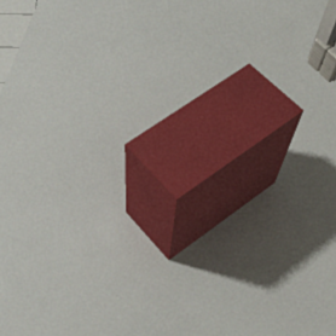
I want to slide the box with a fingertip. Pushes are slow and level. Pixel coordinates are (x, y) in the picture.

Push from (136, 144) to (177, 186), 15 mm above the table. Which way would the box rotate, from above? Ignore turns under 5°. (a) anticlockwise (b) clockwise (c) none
a
